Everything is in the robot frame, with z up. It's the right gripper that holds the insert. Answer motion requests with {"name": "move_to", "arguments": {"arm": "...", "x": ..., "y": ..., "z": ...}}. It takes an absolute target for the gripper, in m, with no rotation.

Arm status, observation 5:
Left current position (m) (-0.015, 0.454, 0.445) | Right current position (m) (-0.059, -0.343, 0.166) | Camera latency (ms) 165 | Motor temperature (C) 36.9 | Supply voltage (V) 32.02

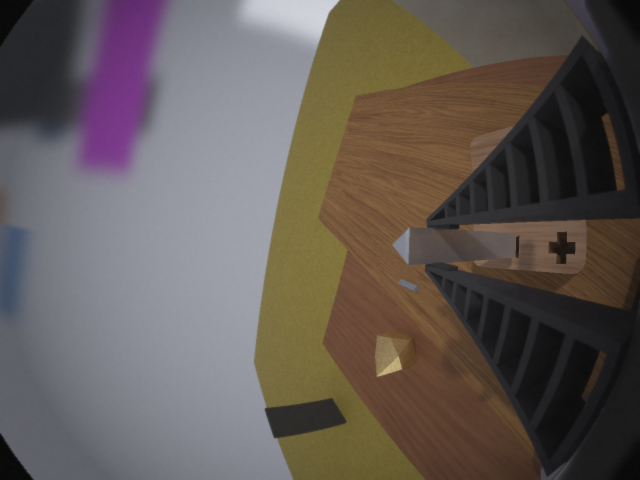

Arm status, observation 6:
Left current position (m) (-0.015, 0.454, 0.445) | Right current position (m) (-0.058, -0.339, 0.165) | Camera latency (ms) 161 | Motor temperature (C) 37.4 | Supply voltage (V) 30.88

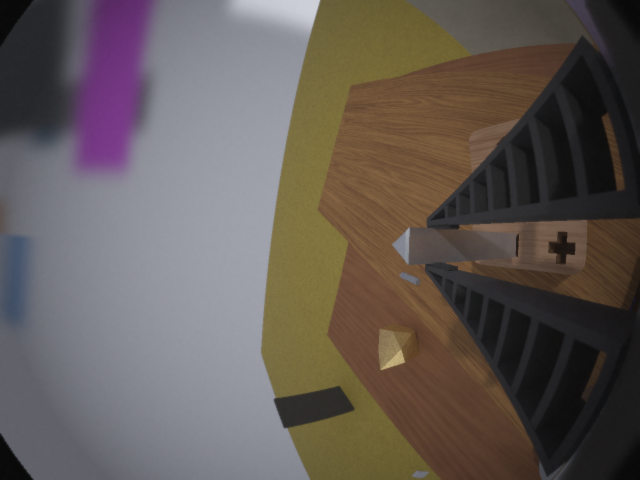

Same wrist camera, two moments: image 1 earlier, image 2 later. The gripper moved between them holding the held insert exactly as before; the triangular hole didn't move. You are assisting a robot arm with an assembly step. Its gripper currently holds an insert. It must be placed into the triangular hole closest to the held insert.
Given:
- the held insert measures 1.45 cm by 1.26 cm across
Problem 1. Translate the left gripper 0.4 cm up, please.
{"name": "move_to", "arguments": {"arm": "left", "x": -0.015, "y": 0.454, "z": 0.449}}
